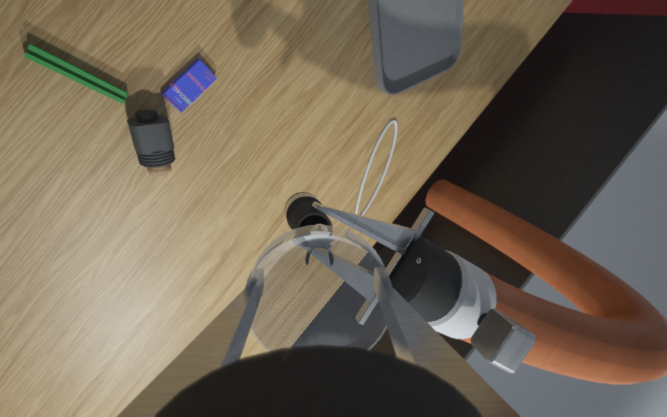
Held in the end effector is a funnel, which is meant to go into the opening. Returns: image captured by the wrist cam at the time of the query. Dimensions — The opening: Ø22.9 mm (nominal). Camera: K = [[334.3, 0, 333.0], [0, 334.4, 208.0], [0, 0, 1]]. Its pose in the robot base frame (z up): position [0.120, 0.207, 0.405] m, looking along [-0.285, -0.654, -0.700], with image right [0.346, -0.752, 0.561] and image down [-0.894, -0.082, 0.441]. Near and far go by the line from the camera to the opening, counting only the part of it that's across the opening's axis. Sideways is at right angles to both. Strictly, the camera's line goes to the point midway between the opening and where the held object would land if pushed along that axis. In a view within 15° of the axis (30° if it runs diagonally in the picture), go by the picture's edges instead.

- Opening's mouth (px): (314, 230)
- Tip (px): (319, 232)
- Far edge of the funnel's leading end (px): (323, 240)
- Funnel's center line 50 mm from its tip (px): (319, 263)
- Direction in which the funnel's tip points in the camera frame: [-0.04, -0.23, 0.97]
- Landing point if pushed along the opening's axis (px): (314, 223)
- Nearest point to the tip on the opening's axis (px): (319, 240)
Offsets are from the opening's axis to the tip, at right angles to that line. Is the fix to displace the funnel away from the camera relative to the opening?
Yes
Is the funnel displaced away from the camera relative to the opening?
No
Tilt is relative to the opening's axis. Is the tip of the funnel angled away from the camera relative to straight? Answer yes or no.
yes
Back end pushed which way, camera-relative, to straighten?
Away from the camera.
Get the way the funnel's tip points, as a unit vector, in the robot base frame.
[-0.08, -0.59, -0.81]
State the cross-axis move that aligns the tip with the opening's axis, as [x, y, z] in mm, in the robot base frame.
[-5.0, -1.3, 1.4]
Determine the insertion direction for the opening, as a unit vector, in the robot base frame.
[-0.14, -0.44, -0.89]
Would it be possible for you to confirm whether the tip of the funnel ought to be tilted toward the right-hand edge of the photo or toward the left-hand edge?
It ought to be tilted toward the left-hand edge.
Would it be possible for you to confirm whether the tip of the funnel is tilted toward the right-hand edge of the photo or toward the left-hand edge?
It is tilted toward the right-hand edge.
